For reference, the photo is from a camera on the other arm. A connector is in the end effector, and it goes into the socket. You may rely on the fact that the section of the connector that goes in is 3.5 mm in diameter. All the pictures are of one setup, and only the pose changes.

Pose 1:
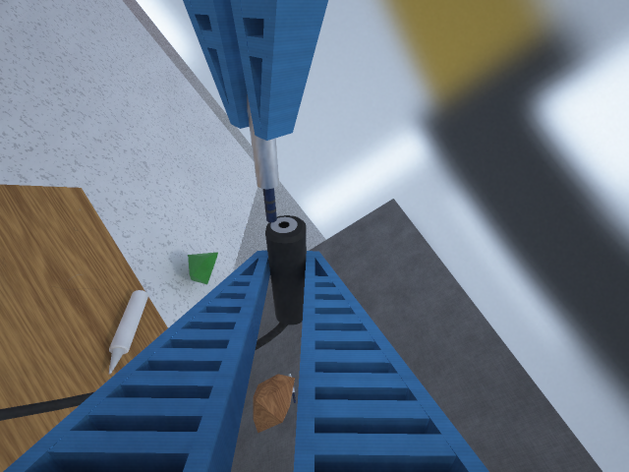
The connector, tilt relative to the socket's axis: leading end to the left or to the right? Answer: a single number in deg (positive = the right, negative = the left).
0.0
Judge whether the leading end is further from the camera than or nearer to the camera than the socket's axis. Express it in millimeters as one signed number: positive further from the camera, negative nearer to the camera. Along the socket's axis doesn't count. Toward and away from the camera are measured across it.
-3.0
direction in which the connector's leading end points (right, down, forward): [-0.01, 0.78, 0.63]

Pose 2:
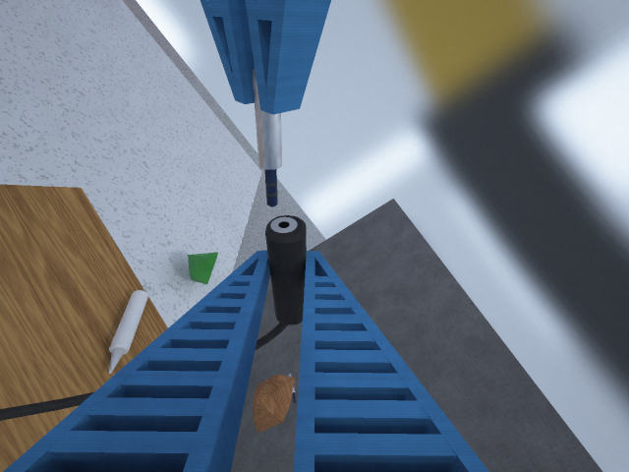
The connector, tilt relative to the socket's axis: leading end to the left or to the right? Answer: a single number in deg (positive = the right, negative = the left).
-2.4
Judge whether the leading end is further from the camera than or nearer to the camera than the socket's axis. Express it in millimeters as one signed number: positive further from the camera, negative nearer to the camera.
-2.3
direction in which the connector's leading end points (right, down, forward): [-0.05, 0.78, 0.63]

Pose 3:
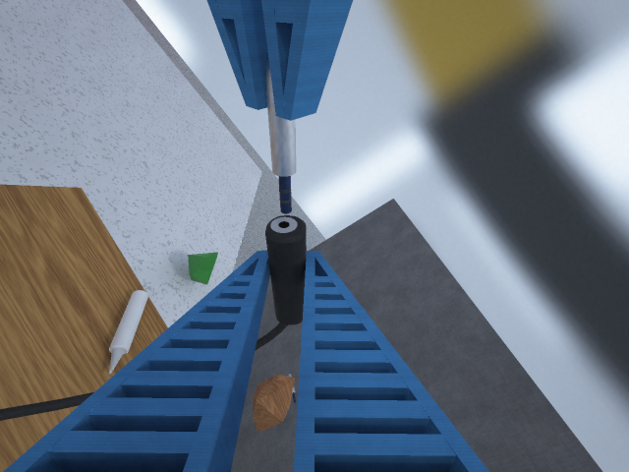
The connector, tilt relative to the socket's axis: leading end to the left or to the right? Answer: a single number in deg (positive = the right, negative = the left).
-0.8
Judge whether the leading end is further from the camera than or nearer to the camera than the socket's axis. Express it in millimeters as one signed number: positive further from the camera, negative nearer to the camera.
-6.9
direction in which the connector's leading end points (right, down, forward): [-0.02, 0.78, 0.63]
